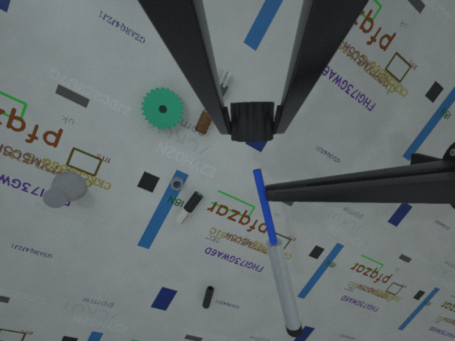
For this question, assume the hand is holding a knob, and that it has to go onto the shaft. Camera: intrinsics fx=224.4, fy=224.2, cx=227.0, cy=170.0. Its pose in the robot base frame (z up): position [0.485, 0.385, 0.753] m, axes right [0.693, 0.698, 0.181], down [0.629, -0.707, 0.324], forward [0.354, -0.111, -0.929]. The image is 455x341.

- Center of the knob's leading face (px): (251, 139)
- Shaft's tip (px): (256, 169)
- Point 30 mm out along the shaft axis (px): (246, 126)
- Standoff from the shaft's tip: 20.9 mm
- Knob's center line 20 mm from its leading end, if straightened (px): (244, 109)
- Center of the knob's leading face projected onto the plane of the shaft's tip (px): (258, 169)
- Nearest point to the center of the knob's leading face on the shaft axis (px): (249, 140)
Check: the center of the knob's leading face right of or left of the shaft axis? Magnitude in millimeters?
Right, 1.5 mm
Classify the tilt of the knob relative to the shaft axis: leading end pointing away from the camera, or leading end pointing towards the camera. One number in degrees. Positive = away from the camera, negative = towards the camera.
1
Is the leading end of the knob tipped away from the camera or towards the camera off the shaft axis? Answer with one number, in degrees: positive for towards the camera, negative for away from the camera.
-1
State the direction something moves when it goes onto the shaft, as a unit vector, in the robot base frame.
[0.84, -0.52, 0.15]
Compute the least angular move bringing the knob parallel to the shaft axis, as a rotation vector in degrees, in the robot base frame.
[-4, -2, 13]
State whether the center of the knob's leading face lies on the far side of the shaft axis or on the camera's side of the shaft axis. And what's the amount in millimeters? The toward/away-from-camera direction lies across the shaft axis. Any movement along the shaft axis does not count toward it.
Unclear from this view: probably between 6.0 mm to the camera's side and 6.0 mm to the far side. I'd look again from closer, or from another side.
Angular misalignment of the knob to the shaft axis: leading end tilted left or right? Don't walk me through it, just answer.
Left
